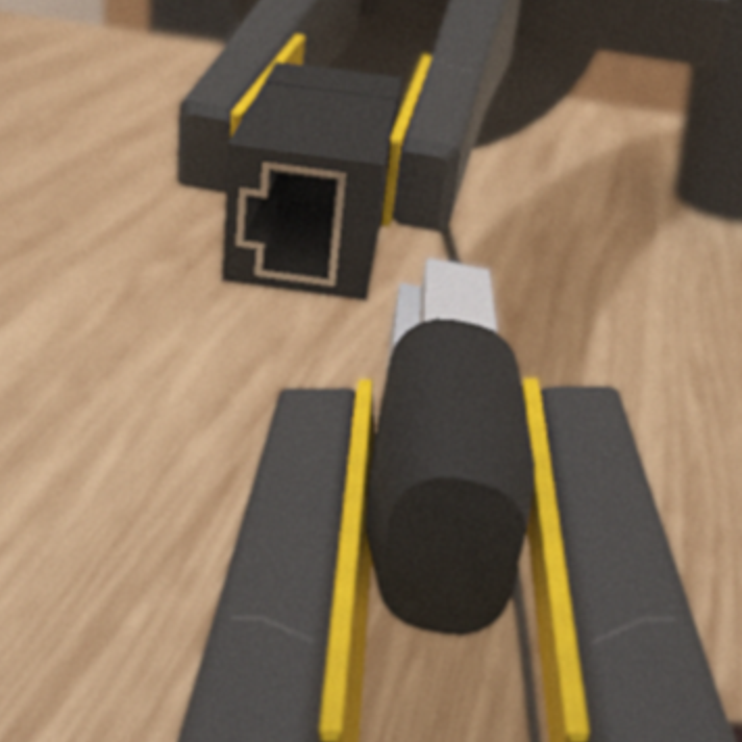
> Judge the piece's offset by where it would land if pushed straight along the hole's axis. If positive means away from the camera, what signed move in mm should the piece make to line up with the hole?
-6.6 mm
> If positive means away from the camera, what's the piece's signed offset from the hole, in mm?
+6.6 mm
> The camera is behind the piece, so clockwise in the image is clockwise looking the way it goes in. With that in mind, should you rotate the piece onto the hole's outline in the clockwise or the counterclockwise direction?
Rotate it in the counterclockwise direction.
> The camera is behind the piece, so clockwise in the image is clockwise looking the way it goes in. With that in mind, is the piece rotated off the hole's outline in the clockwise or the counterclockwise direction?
It's rotated off in the clockwise direction.
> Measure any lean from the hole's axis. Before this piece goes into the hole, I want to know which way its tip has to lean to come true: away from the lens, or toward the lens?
Toward the lens
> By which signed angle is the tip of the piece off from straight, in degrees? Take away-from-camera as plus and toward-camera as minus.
+10°
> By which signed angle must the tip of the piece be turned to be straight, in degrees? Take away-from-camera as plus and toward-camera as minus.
-10°
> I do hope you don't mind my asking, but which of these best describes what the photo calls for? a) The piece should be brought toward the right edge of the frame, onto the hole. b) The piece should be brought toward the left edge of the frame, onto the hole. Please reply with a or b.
b
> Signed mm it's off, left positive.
-16.8 mm
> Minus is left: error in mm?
16.8 mm
